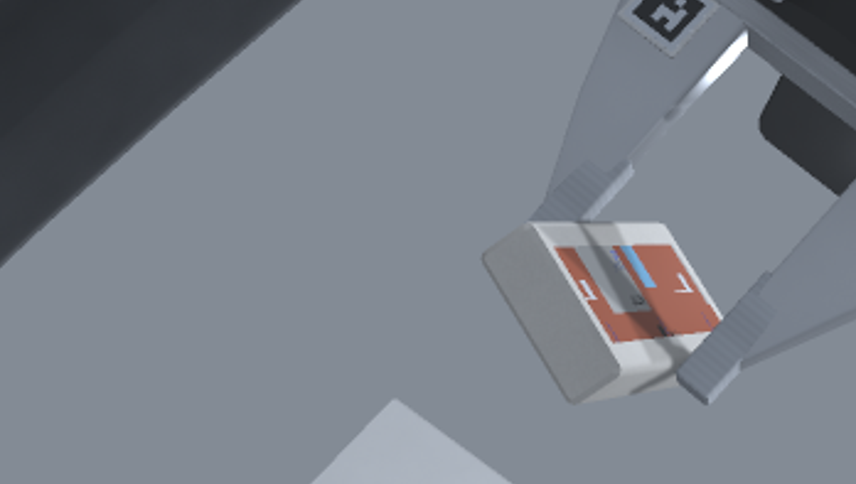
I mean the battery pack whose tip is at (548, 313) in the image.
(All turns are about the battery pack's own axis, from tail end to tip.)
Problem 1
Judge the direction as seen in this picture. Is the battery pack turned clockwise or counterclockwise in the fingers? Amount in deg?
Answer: 19 degrees clockwise
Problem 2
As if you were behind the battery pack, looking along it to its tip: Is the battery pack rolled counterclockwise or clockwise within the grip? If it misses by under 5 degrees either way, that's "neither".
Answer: counterclockwise
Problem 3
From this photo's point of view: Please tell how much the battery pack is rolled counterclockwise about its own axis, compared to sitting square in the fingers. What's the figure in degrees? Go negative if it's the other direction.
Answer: -19
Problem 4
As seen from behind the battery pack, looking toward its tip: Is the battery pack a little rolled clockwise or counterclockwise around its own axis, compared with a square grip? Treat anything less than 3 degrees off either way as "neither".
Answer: counterclockwise
